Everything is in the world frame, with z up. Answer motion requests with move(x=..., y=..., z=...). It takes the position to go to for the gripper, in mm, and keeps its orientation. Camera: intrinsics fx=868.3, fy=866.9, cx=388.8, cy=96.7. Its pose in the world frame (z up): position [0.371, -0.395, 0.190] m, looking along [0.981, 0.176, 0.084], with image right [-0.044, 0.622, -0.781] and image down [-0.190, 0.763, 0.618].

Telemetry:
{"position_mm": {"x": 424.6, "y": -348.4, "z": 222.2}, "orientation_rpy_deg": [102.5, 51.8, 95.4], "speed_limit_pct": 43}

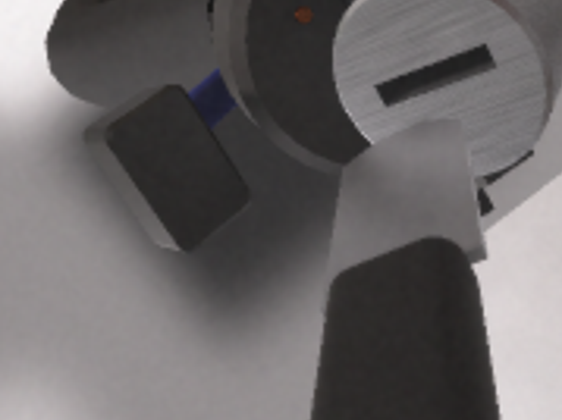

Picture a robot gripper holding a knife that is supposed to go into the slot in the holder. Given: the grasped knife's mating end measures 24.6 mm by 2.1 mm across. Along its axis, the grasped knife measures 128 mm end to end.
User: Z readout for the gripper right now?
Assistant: 222.2
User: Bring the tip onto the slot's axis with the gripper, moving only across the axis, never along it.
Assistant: move(x=422.3, y=-351.3, z=218.0)
